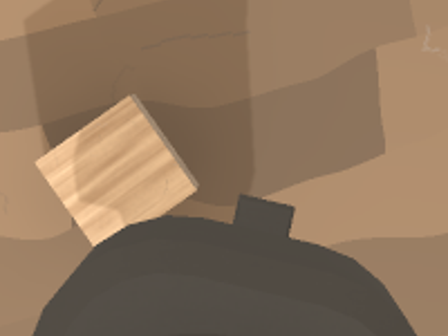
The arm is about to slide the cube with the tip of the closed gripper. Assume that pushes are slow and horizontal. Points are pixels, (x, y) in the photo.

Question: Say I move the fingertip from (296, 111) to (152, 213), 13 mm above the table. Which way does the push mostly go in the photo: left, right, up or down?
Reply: left

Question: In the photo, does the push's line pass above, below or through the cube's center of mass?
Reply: Below it

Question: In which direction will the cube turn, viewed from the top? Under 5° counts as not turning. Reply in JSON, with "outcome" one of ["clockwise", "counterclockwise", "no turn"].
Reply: {"outcome": "clockwise"}
